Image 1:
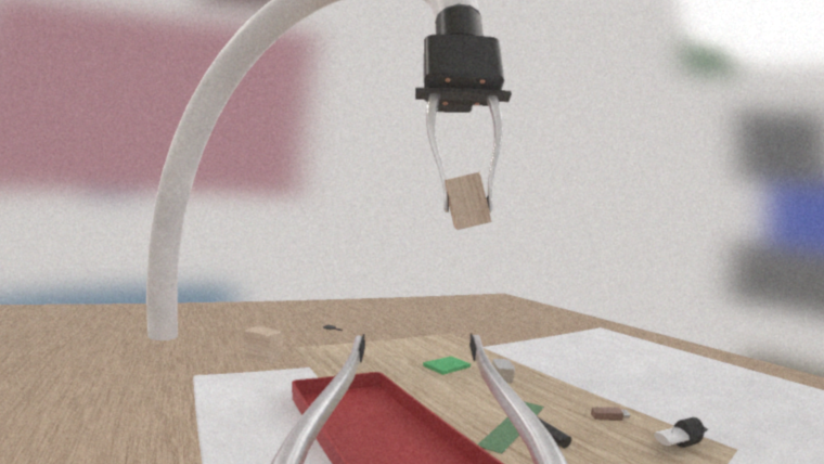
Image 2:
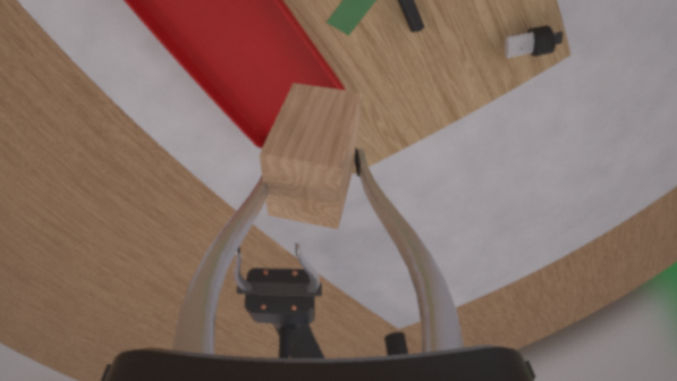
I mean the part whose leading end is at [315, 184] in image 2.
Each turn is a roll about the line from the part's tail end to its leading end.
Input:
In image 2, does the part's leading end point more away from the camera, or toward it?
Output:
Away

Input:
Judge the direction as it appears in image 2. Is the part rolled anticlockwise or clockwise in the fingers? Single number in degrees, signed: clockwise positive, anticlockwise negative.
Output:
14

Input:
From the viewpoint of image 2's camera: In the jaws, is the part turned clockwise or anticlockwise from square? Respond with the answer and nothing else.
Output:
Clockwise

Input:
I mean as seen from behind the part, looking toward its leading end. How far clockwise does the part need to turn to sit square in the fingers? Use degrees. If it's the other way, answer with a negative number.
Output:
-14
